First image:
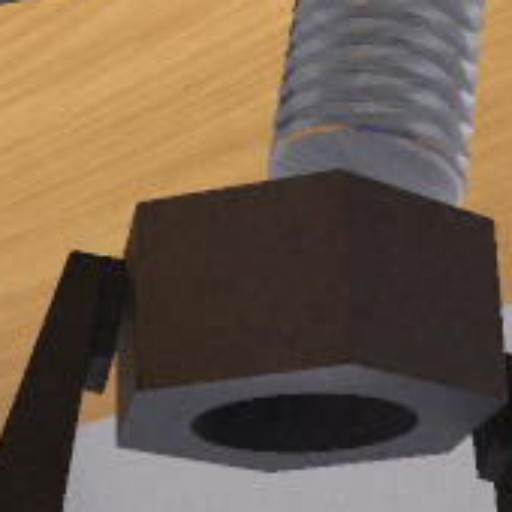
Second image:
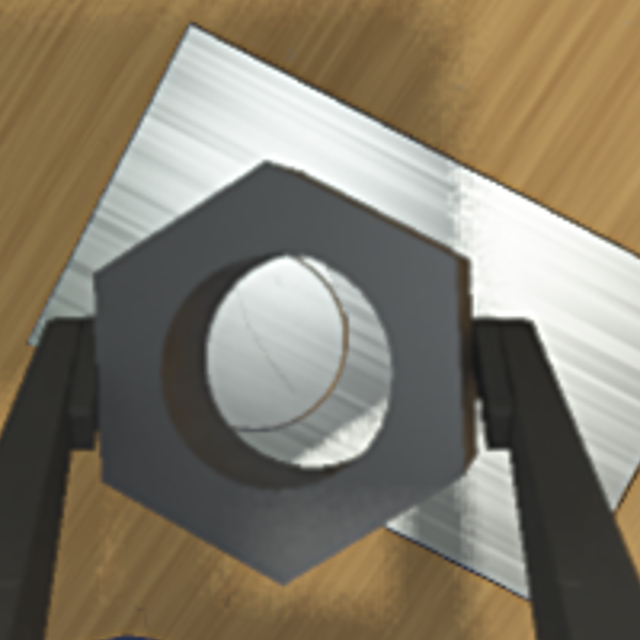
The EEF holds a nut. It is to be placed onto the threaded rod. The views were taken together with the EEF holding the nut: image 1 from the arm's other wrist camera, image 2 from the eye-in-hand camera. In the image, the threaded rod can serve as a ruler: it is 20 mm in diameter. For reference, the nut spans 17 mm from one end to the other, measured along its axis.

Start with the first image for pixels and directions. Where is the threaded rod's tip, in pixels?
(363, 187)
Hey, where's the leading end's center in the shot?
(298, 247)
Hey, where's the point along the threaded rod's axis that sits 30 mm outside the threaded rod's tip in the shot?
(321, 482)
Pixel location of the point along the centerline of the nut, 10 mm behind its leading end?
(302, 349)
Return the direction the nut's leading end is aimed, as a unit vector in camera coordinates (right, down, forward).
[-0.03, -0.93, 0.36]
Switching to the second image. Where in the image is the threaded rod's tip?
(254, 340)
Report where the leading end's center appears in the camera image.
(309, 360)
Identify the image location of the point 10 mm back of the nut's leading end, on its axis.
(289, 367)
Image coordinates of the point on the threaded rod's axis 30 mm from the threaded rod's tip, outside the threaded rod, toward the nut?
(246, 380)
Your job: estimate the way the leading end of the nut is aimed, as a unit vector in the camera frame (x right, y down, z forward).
[0.19, 0.00, 0.98]
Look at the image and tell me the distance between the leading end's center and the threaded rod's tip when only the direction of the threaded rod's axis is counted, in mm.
8.4 mm
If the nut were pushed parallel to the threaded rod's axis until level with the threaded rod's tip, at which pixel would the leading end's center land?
(308, 350)
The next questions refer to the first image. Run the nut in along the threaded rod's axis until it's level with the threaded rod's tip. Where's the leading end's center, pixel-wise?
(311, 169)
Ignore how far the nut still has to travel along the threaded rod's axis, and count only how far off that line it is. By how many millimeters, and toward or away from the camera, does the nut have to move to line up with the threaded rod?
2.0 mm away from the camera.
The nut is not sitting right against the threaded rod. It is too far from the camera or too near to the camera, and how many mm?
Too near to the camera, by 2.0 mm.
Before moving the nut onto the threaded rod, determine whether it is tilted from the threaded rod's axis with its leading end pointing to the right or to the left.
Left
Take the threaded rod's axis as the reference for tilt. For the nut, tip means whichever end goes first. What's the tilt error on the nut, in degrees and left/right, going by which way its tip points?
10° left
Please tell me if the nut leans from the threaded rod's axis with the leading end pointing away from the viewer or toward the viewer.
Toward
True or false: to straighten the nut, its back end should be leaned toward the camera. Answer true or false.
true
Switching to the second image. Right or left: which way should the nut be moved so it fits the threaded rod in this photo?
left
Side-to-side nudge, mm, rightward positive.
-5.5 mm
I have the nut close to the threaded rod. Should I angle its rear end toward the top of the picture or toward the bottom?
Bottom
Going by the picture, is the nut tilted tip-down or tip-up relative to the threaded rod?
tip-down
